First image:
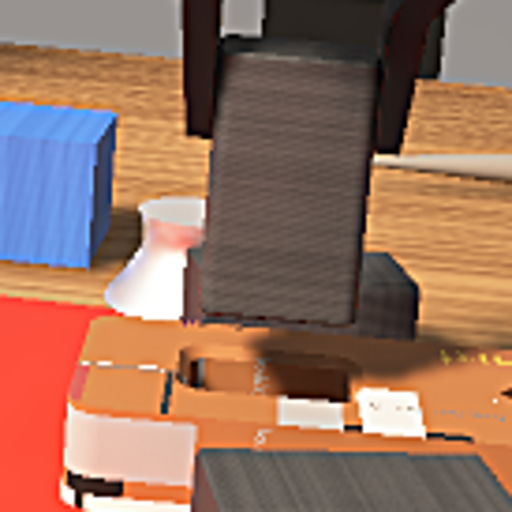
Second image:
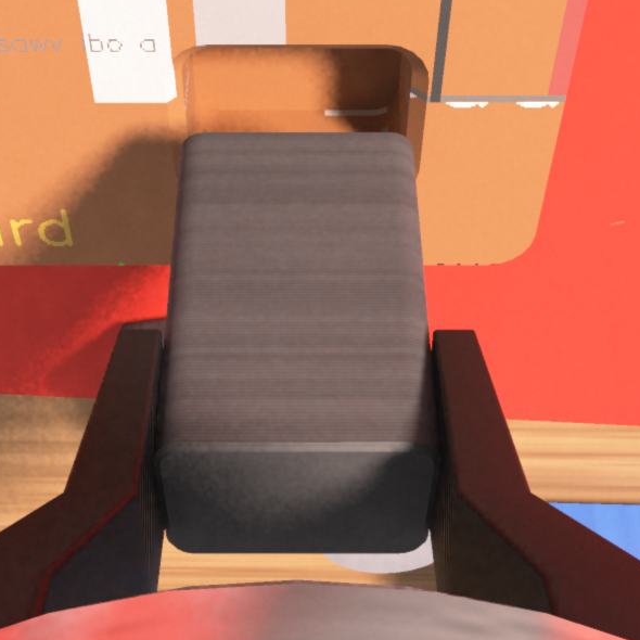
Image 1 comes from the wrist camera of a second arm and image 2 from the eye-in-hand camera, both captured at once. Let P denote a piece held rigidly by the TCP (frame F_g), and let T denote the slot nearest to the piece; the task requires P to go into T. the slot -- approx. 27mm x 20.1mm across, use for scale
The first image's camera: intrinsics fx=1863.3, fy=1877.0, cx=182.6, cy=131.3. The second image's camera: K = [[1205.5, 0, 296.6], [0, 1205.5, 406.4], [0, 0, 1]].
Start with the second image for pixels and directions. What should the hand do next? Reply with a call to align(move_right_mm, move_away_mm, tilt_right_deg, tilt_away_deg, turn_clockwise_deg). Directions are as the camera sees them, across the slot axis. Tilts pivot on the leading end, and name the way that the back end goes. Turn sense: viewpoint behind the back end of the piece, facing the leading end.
align(0.0, 0.3, 0, 0, 0)
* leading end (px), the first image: [276, 304]
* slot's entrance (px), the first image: [270, 372]
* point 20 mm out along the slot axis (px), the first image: [280, 254]
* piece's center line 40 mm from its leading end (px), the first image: [298, 62]
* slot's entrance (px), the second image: [296, 127]
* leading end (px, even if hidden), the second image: [296, 193]
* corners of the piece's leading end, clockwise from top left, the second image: [184, 133], [409, 132], [398, 247], [195, 247]
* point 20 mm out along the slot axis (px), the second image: [296, 247]
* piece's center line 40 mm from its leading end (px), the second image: [297, 485]
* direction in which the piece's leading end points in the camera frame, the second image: [0.00, -0.80, 0.60]
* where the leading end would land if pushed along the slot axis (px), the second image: [296, 125]
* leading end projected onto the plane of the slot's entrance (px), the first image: [270, 372]

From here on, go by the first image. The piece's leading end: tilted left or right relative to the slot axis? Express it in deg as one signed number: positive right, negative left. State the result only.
0.0
